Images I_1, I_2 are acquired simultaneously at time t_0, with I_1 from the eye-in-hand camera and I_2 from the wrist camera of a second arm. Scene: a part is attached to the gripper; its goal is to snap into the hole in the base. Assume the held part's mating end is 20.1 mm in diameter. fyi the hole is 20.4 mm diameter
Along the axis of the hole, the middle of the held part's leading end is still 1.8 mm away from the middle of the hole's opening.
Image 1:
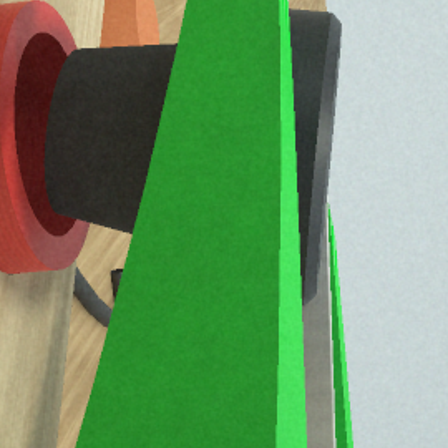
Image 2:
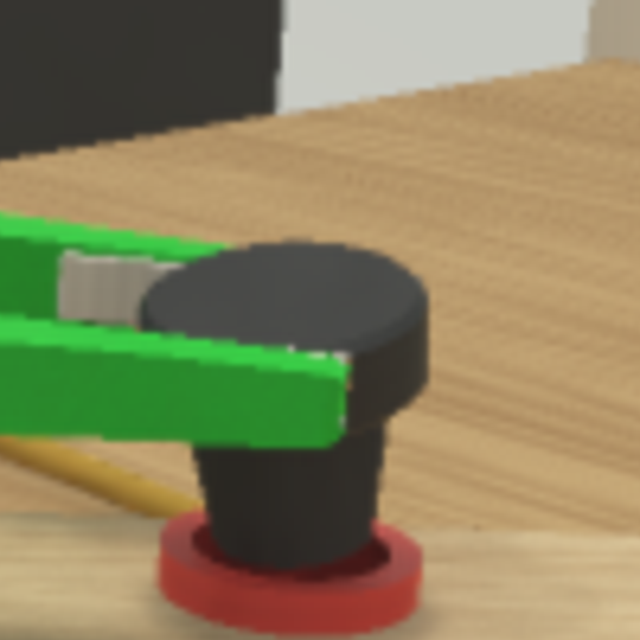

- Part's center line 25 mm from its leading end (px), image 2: (281, 301)
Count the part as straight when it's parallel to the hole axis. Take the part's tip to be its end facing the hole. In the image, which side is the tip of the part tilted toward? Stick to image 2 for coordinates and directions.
Right
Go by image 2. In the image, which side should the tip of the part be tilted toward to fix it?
Left
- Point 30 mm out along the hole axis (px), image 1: (353, 102)
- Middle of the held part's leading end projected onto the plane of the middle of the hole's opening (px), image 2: (291, 545)
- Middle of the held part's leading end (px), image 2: (292, 528)
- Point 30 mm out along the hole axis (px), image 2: (316, 256)
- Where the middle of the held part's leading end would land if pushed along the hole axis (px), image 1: (53, 132)
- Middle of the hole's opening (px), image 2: (291, 545)
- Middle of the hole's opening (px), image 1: (53, 133)
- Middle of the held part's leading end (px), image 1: (71, 130)
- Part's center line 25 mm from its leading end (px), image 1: (321, 157)
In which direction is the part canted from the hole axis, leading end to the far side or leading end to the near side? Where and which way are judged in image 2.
Far side
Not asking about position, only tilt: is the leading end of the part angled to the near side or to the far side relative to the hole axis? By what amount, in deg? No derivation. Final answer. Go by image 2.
Far side, 10°
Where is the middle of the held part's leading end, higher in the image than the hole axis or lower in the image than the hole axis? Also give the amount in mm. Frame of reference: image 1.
Higher, 0.1 mm
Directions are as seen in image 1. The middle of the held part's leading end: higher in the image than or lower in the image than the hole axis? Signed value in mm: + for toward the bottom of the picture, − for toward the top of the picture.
-0.1
